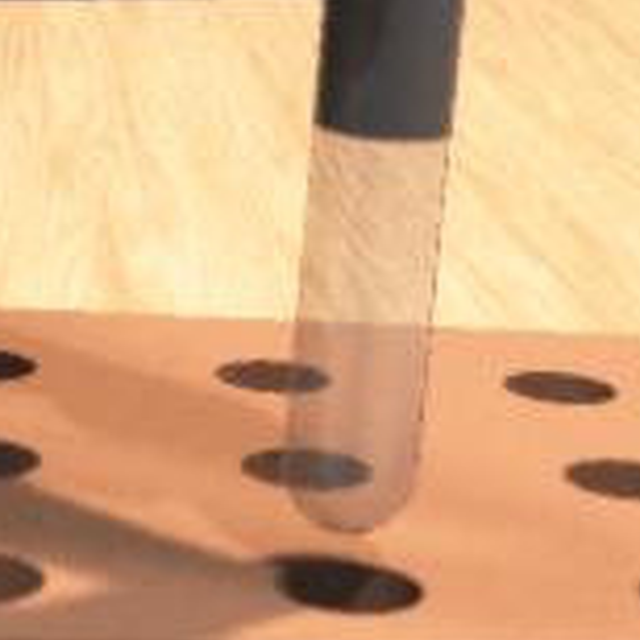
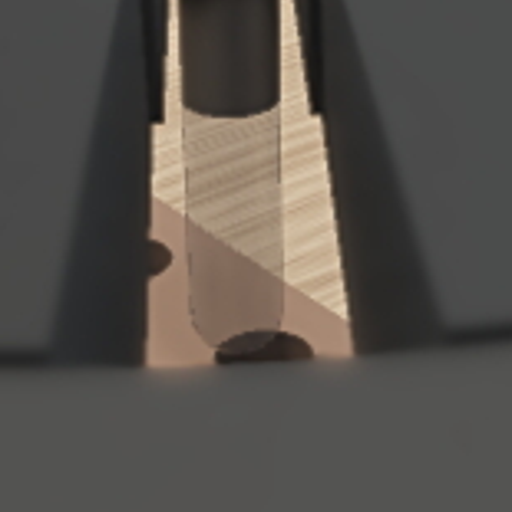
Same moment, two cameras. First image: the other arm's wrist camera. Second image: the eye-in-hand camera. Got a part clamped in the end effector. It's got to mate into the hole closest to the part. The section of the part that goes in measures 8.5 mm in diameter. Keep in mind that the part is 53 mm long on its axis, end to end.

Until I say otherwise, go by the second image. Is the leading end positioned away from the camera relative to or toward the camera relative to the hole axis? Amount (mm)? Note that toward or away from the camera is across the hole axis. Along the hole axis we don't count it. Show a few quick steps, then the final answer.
The second image: leading end at (237, 345), hole at (264, 357)
The first image: leading end at (345, 528), hole at (349, 587)
Let g be the gap along the axis, d the offset away from the second image's camera, and s the offset to the right in the second image
s ≈ -2.4 mm
In the second image it looks 1.1 mm out along the axis: 0.81 g + 0.58 d + 0.01 s = 1.1
In the first image it looks -0.6 mm across the axis (right is positive): 0.89 d - 0.45 s = -0.6
Solving: g = 2.7 mm, d = -1.9 mm
=> Toward, 1.9 mm
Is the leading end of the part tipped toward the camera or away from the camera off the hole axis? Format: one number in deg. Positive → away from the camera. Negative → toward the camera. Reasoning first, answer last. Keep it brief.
If it were straight, the part would be seen about 55° from end-on
It's seen about 56° from end-on
Its tail end leans 56 - 55 = 1° away from the camera, so its leading end points toward the camera
=> -1
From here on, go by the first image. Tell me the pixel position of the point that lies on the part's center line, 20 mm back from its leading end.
(373, 222)
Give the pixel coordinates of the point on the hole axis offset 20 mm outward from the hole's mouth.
(376, 276)
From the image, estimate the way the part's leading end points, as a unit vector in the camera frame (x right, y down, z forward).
[-0.09, 0.98, 0.20]
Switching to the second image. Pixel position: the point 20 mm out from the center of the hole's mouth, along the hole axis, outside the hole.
(257, 176)
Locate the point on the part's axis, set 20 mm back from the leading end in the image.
(232, 159)
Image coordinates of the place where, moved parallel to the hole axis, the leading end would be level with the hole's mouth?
(238, 369)
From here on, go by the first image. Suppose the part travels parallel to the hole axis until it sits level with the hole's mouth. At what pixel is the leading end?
(341, 569)
